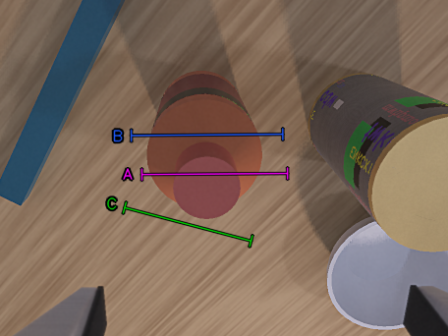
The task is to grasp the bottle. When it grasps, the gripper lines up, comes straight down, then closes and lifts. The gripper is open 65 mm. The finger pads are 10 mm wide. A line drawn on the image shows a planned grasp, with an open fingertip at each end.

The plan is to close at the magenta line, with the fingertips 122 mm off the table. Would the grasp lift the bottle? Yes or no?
Yes
